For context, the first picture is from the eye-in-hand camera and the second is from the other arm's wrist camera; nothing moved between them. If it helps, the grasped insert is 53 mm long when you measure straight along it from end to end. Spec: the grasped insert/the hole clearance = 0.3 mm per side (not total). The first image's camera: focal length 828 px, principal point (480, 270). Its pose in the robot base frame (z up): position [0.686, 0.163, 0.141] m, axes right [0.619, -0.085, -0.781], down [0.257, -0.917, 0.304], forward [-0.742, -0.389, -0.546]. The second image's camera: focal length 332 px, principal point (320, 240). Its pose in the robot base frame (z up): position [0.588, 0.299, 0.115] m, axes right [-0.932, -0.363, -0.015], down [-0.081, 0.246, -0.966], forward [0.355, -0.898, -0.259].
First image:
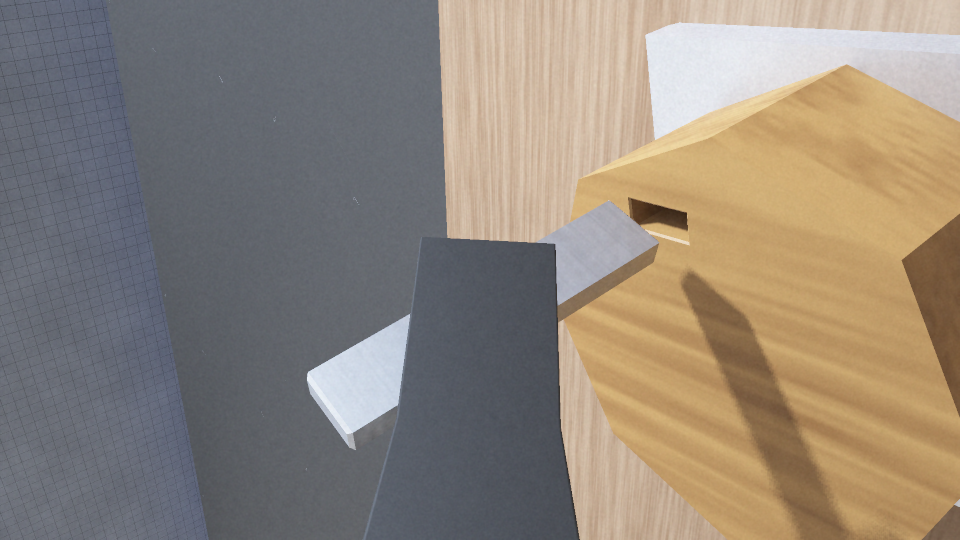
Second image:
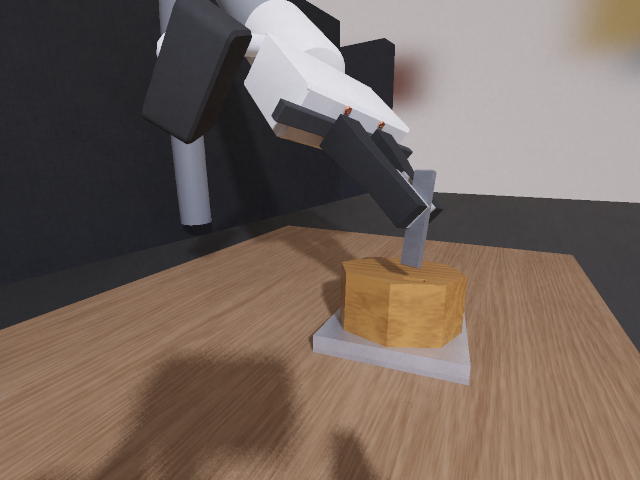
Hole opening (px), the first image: (657, 220)
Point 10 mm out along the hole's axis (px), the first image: (615, 245)
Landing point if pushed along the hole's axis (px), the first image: (667, 210)
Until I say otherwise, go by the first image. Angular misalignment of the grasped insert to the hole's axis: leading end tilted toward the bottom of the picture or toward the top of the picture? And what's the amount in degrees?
Up, 1°
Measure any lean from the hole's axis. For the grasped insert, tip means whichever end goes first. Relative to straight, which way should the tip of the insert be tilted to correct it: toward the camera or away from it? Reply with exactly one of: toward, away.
away
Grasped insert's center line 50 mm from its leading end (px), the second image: (424, 176)
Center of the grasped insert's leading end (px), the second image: (410, 266)
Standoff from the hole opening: 7.7 mm
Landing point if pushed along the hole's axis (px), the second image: (409, 279)
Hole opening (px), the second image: (413, 279)
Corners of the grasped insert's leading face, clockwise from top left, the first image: (613, 203), (658, 241), (654, 256), (610, 218)
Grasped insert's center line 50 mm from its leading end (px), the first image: (351, 398)
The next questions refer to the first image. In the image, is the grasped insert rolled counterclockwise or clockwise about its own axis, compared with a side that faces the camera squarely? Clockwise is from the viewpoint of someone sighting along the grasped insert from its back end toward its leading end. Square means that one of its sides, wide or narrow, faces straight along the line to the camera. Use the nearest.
Counterclockwise
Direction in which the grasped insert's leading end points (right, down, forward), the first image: [0.79, -0.45, 0.41]
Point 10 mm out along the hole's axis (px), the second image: (415, 262)
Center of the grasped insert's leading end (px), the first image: (633, 229)
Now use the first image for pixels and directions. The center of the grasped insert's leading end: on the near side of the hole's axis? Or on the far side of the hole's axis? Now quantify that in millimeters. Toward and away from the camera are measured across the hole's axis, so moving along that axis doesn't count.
Near side, 3.0 mm
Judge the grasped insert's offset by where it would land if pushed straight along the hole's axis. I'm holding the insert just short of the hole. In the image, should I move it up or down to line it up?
down
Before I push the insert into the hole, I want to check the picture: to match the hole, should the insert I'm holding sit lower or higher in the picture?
lower
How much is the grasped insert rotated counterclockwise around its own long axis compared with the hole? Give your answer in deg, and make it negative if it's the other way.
-25
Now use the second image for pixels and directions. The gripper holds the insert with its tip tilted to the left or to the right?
The tip is tilted to the left.
